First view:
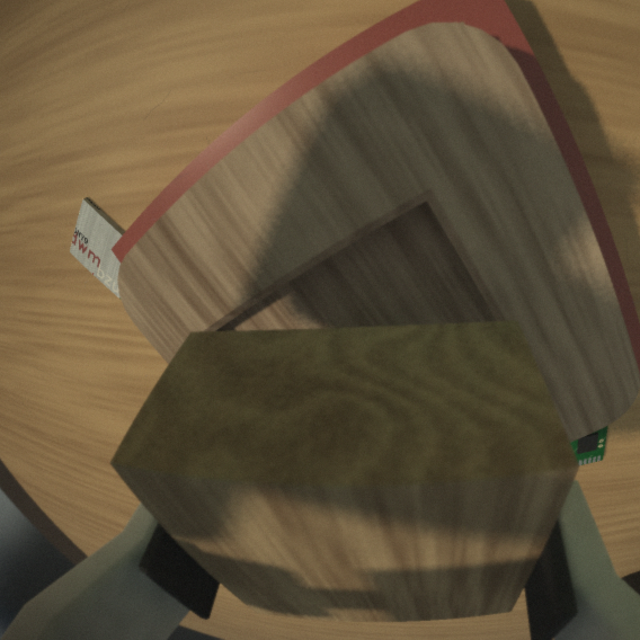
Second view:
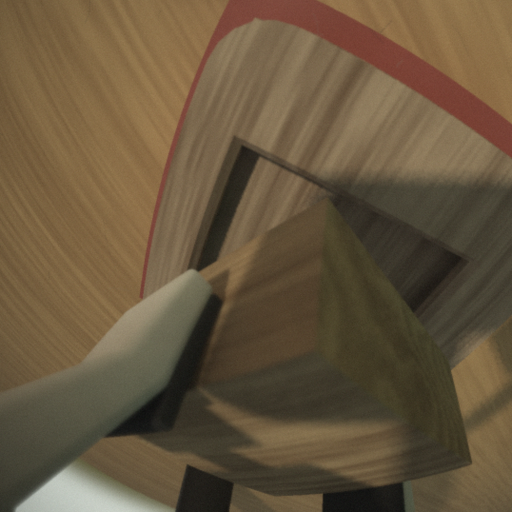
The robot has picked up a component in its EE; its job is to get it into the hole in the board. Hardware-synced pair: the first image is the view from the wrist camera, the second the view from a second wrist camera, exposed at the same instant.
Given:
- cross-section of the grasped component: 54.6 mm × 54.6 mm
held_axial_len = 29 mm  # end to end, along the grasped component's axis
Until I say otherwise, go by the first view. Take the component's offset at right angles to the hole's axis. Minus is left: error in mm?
-0.9 mm
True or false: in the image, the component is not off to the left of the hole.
False
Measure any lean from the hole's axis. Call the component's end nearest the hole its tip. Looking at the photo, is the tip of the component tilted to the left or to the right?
To the left.
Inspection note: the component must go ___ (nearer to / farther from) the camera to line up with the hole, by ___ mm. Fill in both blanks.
Nearer to, 1.0 mm
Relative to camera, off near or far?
Far
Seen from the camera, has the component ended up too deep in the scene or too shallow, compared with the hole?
Too deep
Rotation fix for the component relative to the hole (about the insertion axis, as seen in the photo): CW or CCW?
CCW
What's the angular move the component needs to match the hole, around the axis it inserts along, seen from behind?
29 degrees counterclockwise
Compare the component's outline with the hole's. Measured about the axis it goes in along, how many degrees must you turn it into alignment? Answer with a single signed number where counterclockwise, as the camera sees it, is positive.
+29 degrees
